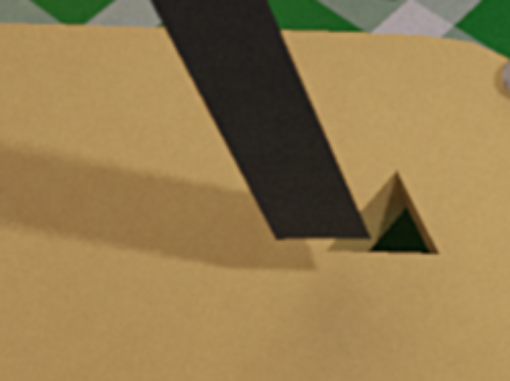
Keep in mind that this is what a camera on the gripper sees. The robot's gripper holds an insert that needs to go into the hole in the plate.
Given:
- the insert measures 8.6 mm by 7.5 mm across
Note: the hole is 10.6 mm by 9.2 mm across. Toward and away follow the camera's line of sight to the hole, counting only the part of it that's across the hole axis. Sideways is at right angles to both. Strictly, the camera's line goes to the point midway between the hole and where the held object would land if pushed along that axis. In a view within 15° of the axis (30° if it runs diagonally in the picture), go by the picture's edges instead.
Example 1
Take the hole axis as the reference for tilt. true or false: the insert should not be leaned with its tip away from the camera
false

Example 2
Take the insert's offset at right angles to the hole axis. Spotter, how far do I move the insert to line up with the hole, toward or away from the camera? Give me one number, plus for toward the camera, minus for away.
-1.8 mm

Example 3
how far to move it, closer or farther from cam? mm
farther, 1.8 mm

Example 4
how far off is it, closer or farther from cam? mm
closer, 1.8 mm

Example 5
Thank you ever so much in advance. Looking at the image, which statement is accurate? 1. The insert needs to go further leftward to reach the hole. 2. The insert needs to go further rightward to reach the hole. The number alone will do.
2

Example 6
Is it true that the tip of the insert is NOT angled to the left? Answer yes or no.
yes

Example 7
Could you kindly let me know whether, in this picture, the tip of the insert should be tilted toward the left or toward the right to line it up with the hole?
The tip should be tilted toward the left.

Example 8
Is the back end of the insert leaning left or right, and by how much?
Left, 3°
